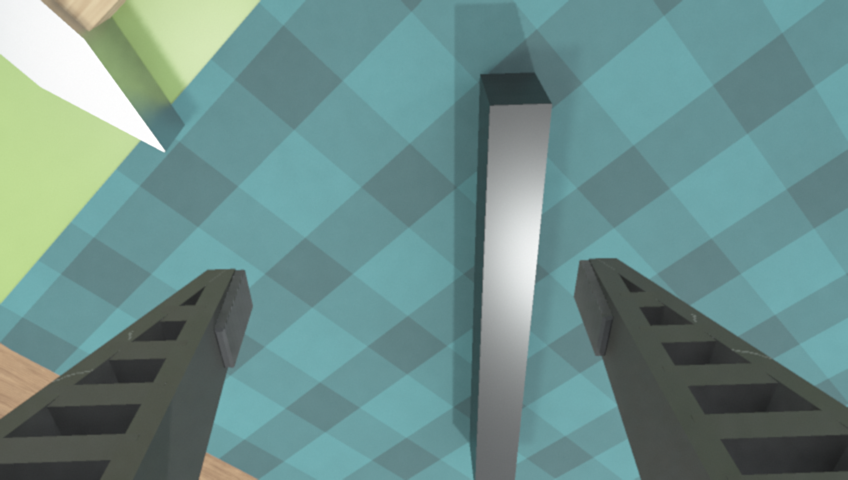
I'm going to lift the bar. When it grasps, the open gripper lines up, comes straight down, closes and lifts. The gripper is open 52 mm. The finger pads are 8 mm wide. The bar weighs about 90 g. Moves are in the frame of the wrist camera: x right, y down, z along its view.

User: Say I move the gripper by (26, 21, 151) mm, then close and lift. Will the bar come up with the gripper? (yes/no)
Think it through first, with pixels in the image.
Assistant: Open fingertips: (421, 309) and (548, 305)
Their height above the table: 9 mm
Way in: clear.
The fingers overlap it by 19 mm from their tips.
Width at the pads: 18 mm
Once gripped, the pads press on it head-on.
Weight: about 90 g
Center of mass: (499, 319), 2 mm horizontally from the middle of where it's gripped
The pads can hold that.
Answer: yes

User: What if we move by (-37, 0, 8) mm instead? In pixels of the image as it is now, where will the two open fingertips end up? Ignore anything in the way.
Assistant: (48, 283) and (351, 275)

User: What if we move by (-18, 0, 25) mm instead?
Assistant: (195, 277) and (456, 270)

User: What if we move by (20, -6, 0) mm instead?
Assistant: (376, 247) and (701, 238)

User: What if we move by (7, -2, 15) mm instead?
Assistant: (308, 272) and (591, 264)

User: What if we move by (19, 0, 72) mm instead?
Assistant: (392, 267) and (579, 261)

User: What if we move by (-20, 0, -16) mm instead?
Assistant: (67, 298) and (457, 286)
